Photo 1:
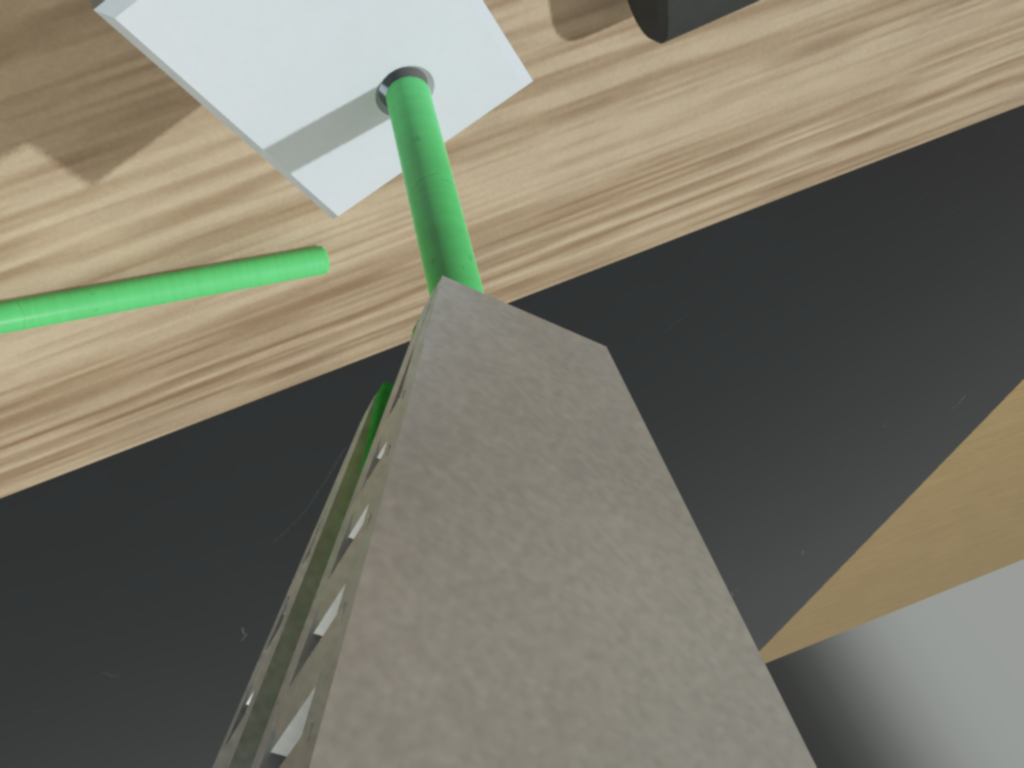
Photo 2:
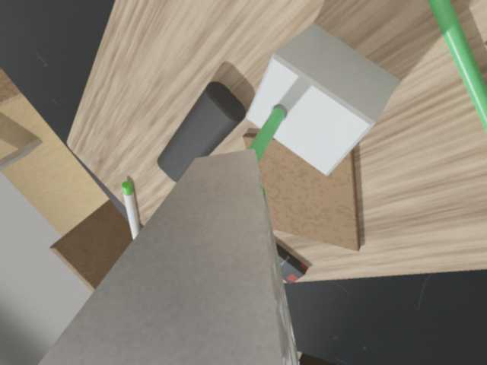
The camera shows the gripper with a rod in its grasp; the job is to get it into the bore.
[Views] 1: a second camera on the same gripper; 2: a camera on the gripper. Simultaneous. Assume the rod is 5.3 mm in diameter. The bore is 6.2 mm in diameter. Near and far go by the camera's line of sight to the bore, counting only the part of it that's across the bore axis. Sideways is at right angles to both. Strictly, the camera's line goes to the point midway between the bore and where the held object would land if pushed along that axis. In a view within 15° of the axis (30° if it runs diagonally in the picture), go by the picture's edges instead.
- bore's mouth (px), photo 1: (405, 91)
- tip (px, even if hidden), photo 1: (407, 93)
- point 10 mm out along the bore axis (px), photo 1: (434, 147)
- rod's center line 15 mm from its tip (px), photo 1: (427, 175)
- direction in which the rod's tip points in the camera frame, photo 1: [-0.21, -0.78, 0.59]
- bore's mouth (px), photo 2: (279, 112)
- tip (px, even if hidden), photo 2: (278, 113)
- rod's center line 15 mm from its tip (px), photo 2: (266, 133)
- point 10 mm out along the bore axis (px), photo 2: (266, 125)
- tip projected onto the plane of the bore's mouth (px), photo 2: (279, 113)
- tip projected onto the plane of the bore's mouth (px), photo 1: (406, 90)
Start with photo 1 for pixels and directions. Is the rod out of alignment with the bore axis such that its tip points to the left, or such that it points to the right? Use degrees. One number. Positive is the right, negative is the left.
9
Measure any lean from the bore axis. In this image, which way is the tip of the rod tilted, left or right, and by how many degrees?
Right, 9 degrees
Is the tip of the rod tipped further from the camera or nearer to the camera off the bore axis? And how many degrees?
8 degrees further
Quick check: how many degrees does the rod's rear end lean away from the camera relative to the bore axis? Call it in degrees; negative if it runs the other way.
-8
